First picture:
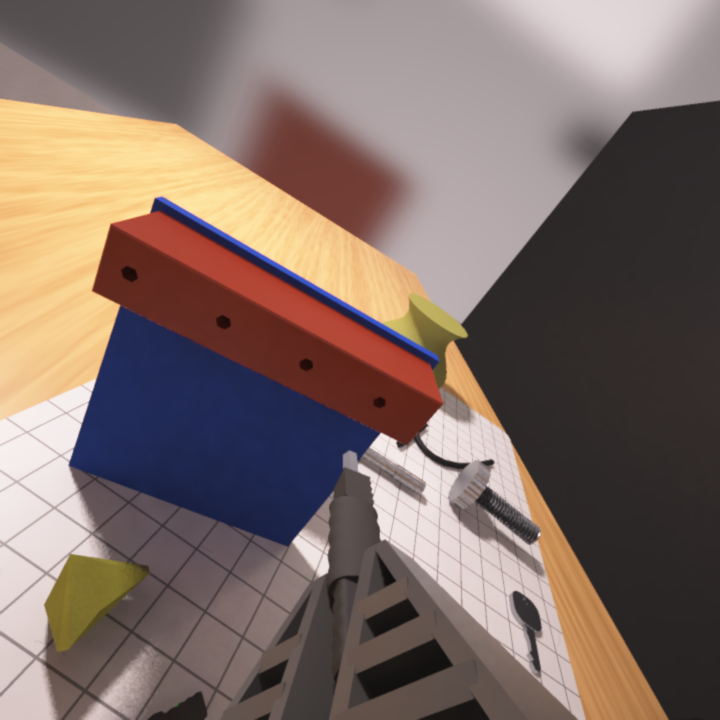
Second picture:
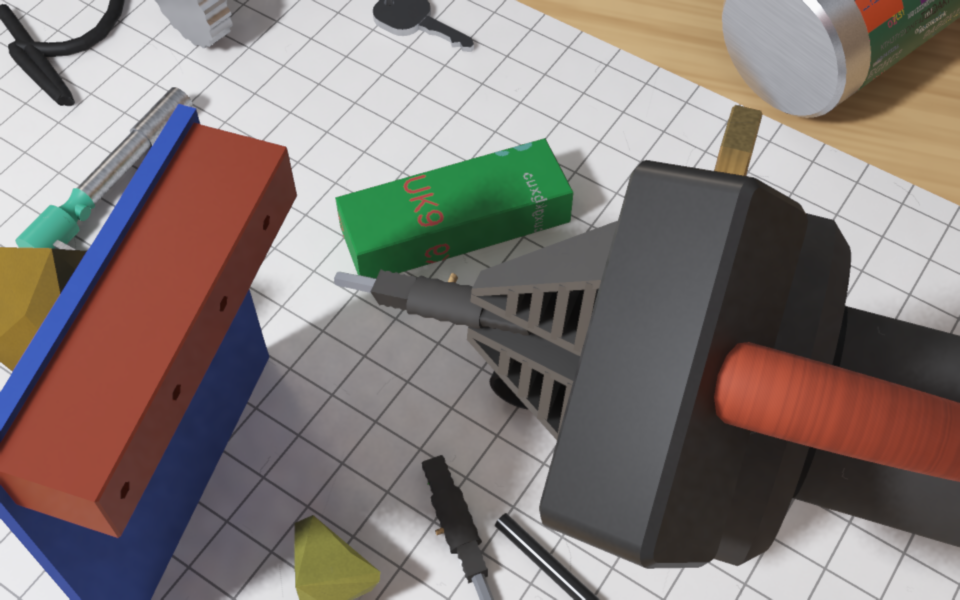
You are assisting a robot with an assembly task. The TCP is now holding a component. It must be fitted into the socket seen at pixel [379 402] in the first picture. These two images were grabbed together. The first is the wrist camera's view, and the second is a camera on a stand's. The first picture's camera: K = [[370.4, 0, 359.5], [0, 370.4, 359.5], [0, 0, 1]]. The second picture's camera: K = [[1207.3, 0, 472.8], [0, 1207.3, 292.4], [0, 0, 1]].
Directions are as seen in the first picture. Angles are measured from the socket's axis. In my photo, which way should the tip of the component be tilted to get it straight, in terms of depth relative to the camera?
Toward the camera
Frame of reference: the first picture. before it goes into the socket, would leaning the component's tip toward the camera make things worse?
no
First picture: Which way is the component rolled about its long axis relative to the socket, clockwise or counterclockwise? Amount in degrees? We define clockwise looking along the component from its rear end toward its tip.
Counterclockwise, 6°
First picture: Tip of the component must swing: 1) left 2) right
2
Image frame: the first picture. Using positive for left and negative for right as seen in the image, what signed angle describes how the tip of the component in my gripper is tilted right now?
4°
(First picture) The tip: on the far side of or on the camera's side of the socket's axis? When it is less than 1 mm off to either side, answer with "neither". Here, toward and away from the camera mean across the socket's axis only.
Far side
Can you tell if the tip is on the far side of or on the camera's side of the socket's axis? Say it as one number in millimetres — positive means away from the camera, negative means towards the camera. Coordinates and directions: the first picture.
+2.1
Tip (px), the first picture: [350, 456]
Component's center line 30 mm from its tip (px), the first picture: [355, 542]
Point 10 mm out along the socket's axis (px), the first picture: [381, 423]
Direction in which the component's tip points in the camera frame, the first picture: [-0.06, -0.25, 0.97]
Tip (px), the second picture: [337, 278]
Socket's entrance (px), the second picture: [266, 222]
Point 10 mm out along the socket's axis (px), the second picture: [304, 233]
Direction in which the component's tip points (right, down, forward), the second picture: [-0.89, -0.18, 0.41]
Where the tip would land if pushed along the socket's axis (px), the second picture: [260, 256]
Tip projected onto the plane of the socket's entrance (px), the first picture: [351, 409]
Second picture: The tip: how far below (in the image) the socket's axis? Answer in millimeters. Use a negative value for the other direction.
+8.5
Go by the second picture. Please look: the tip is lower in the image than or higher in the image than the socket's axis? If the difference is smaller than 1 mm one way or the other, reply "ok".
Lower
